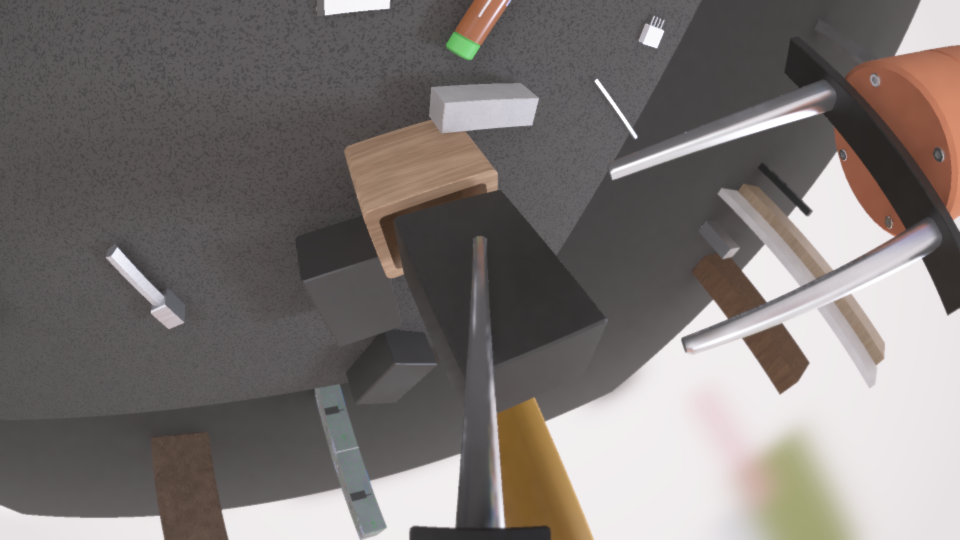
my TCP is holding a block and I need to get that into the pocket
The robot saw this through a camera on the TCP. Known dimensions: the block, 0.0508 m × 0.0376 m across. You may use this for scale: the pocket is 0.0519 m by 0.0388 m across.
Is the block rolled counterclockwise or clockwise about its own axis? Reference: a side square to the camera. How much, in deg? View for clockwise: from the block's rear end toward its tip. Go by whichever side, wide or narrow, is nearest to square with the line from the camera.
20° clockwise
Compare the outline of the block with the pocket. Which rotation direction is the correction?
Counterclockwise
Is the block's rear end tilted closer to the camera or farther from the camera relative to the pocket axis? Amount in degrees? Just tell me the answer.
6° closer
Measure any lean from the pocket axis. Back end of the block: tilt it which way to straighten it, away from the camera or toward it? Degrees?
Away from the camera, 6°
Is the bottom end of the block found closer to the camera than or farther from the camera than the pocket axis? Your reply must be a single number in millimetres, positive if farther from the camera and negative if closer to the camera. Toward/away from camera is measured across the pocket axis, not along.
-2
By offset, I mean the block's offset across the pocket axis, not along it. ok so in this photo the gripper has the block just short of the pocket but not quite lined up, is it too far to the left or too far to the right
too far to the right
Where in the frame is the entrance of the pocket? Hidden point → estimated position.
[438, 228]
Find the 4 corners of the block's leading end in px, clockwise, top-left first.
[394, 217], [499, 189], [497, 247], [405, 276]
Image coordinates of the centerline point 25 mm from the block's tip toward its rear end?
[472, 269]
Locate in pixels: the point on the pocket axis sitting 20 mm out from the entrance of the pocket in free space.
[453, 257]
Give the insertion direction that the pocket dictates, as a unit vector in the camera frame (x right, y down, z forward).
[-0.41, -0.74, 0.54]
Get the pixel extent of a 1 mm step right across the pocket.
2.1
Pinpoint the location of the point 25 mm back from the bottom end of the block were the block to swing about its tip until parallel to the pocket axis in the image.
[472, 274]
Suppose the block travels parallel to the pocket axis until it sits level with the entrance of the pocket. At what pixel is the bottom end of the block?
[444, 221]
